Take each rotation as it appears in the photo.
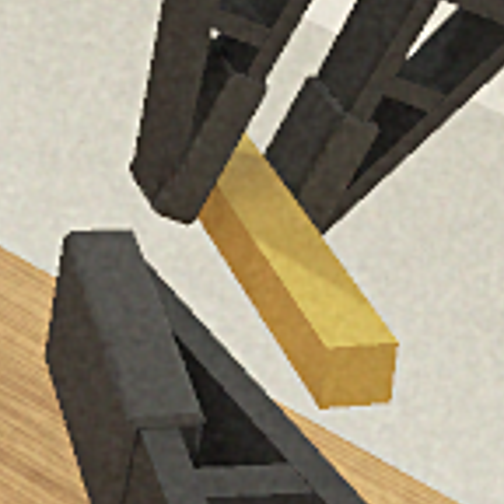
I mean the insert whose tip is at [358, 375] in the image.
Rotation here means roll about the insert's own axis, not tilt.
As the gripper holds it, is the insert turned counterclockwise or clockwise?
Counterclockwise
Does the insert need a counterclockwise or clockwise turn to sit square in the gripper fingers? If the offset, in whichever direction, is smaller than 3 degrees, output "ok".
Clockwise
